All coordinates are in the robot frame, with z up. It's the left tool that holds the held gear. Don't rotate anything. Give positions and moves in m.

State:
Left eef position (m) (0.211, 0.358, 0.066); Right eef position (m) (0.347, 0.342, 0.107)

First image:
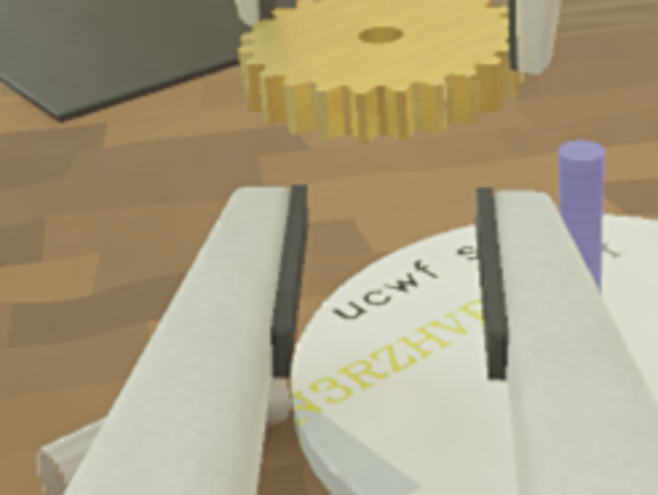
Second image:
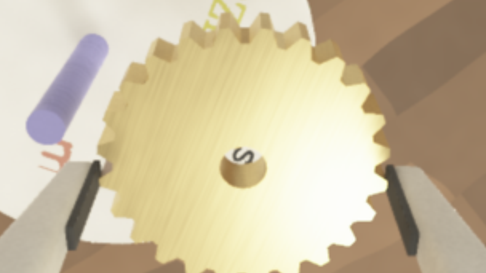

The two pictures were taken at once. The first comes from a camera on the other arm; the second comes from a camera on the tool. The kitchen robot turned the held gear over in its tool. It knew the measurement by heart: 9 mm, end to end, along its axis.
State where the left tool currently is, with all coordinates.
(0.211, 0.358, 0.066)
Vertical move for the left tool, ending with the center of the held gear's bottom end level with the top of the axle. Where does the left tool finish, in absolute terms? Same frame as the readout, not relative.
(0.211, 0.358, 0.059)
